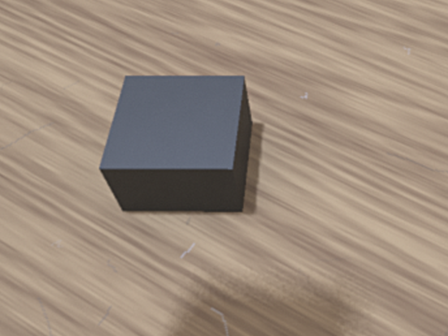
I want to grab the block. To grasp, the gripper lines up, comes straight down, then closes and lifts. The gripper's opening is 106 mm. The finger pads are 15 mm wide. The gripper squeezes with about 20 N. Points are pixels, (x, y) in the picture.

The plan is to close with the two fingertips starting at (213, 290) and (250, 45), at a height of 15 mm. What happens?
It's held firmly, and lifts cleanly.
